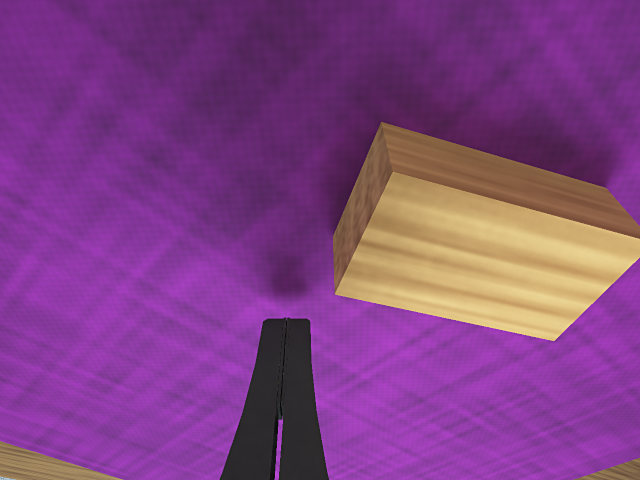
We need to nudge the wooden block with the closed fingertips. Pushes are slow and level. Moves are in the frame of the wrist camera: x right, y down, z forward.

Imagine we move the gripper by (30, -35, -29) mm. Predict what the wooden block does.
It slides, and turns clockwise by about 45° (seen from above).

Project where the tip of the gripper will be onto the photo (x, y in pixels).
(425, 180)
